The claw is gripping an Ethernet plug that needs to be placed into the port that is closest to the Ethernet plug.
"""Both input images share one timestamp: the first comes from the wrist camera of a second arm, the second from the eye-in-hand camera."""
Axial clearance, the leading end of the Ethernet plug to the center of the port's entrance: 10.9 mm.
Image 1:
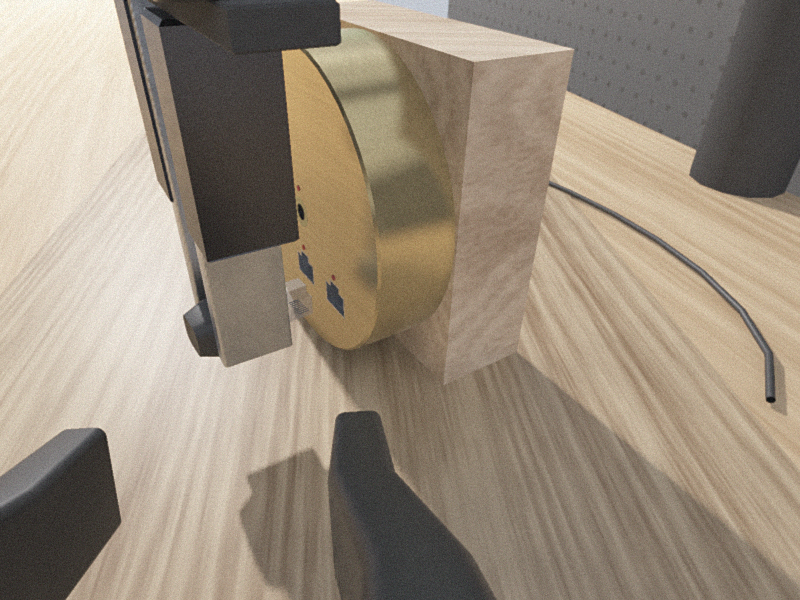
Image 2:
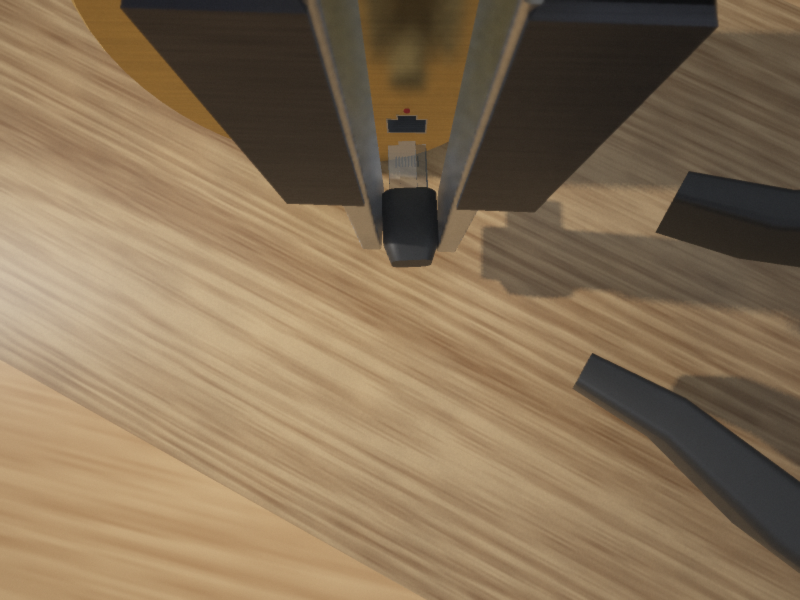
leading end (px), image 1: (304, 296)
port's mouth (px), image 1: (335, 299)
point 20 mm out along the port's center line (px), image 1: (278, 317)
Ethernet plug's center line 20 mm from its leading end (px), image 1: (244, 317)
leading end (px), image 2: (406, 149)
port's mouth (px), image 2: (406, 126)
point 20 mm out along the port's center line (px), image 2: (406, 184)
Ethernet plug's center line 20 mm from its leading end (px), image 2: (409, 211)
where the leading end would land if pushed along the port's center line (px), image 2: (407, 116)
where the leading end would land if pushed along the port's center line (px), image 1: (334, 286)
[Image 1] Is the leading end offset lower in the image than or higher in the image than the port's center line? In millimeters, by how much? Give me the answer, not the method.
4.1 mm higher
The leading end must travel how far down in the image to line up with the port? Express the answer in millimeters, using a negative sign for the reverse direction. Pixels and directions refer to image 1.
4.1
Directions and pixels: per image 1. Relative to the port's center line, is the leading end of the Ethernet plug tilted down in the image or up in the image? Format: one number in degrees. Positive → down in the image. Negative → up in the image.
-2
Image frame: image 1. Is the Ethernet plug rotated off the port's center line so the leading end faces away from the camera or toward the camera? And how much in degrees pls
2° away
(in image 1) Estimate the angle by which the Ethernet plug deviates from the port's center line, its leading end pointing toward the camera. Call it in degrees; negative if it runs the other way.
-2
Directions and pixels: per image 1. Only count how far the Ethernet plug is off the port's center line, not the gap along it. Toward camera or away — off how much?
3.3 mm toward the camera.
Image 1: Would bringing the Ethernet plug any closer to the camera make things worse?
Yes
